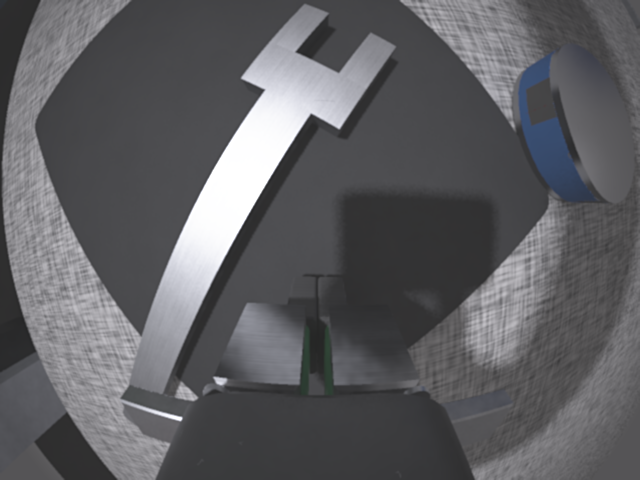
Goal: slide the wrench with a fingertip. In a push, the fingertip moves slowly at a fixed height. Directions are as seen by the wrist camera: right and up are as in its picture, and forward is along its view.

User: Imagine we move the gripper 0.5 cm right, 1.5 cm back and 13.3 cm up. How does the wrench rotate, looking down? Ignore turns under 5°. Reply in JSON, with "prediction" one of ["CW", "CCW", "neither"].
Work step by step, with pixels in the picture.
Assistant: The push goes from [317, 303] to [329, 5].
In the picture, it goes mostly up.
The center of mass is at [207, 243].
The push's line passes right of the center of mass.
Pushing up, right of the center of mass, turns it counterclockwise.
Answer: {"prediction": "CCW"}

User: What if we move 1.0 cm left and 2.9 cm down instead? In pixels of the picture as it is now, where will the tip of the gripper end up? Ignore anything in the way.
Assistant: [295, 366]
